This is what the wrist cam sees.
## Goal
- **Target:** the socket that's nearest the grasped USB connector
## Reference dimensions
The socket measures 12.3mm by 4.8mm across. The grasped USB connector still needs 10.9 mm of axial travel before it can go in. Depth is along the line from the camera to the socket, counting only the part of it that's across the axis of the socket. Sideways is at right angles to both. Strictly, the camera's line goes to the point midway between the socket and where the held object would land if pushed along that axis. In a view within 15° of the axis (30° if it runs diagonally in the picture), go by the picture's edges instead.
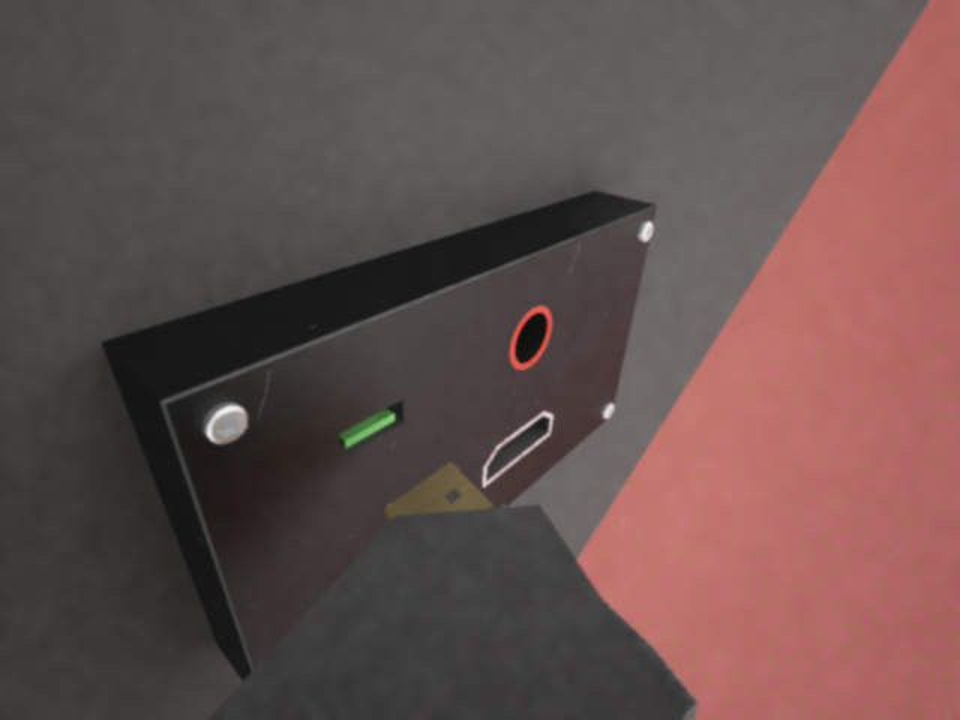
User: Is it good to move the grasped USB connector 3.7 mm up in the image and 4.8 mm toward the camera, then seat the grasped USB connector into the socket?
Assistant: No. Swing the grasped USB connector's rear end 9 degrees up in the image and 7 degrees away from the camera, pivoting on its tip. Twist it 14 degrees clockwise, as seen from its rear end. Then make that move, and push it straight in.

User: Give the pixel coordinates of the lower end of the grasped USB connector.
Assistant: (420,493)

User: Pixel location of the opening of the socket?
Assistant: (373,428)

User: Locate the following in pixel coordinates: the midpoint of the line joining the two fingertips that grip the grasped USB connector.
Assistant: (479,553)

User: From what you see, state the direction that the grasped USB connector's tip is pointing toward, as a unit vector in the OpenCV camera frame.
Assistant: [-0.60, -0.42, 0.68]

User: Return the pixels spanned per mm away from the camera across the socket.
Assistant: 4.1

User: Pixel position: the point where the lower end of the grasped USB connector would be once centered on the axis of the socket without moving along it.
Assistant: (421,461)

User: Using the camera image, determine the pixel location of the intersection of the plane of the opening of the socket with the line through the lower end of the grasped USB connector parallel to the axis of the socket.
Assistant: (374,458)
